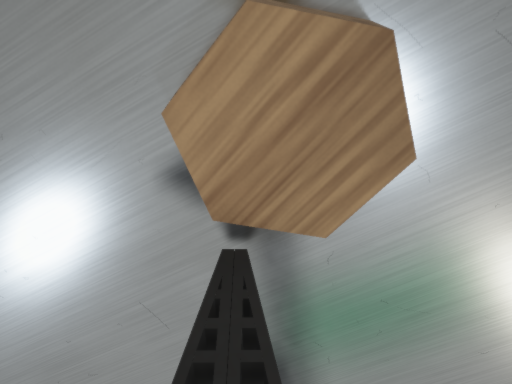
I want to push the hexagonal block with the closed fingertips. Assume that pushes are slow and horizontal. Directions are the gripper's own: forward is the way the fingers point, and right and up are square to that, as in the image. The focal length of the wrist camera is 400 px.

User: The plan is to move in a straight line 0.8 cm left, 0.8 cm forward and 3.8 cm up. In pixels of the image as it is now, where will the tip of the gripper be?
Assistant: (205, 162)

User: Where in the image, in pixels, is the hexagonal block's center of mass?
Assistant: (289, 123)

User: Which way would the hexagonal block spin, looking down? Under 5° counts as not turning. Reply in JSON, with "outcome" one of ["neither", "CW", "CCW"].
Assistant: {"outcome": "CW"}
